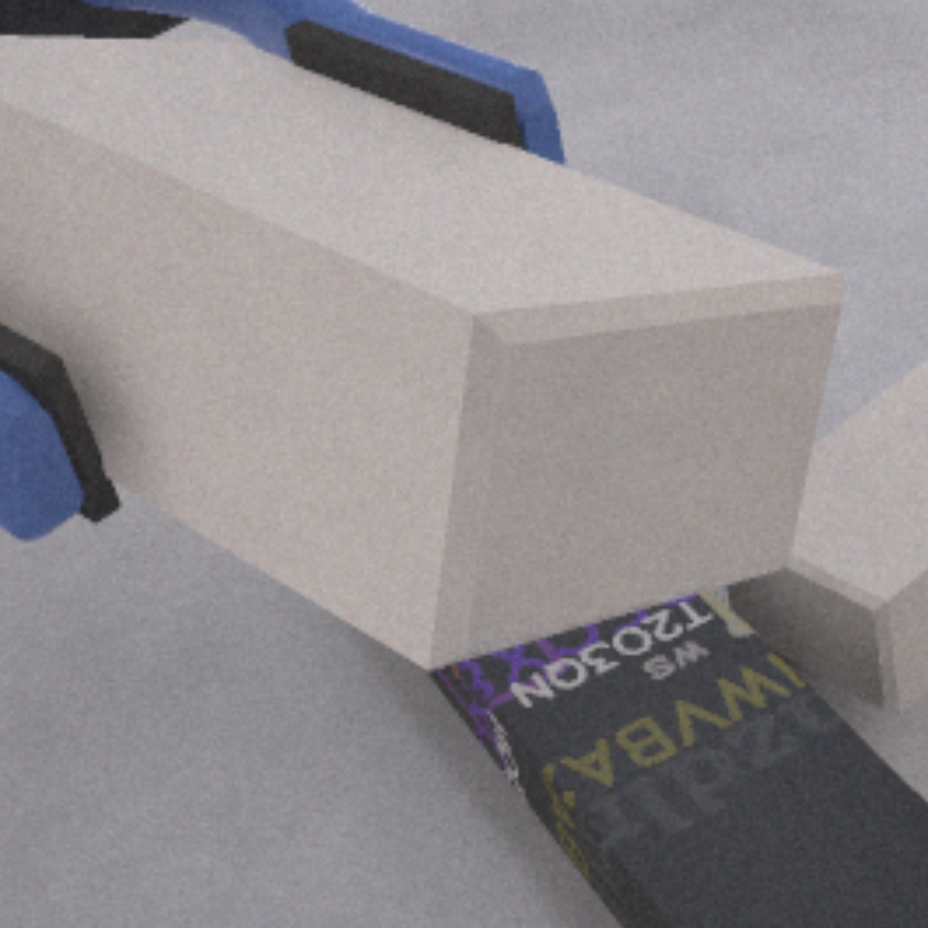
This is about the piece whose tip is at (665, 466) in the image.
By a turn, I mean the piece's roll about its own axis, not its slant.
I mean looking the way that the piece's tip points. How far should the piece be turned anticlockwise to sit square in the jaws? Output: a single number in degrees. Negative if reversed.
-24
